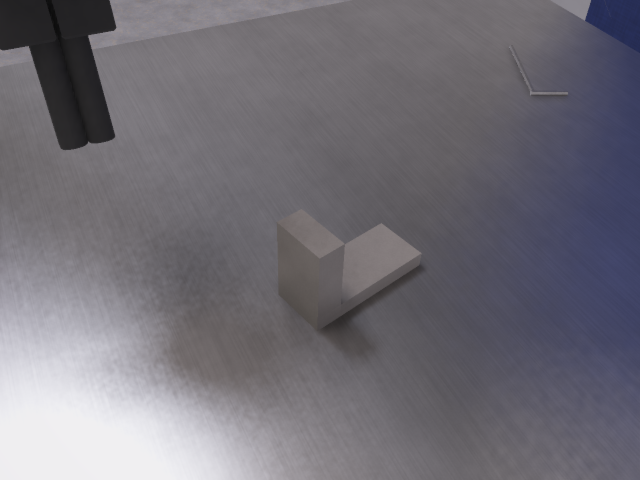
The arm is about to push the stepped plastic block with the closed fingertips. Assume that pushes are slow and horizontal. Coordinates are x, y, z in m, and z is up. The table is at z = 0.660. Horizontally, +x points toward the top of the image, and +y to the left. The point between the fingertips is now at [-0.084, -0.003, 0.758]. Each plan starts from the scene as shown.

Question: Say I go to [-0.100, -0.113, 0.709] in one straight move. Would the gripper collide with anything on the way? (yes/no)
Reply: yes

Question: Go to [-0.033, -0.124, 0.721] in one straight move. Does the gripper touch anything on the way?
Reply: No.

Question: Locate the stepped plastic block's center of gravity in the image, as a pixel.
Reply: [332, 269]

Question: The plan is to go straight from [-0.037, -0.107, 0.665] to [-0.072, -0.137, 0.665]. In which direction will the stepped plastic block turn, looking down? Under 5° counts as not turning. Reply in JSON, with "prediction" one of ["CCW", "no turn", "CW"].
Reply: {"prediction": "CW"}

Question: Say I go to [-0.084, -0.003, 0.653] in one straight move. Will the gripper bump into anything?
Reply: Yes.
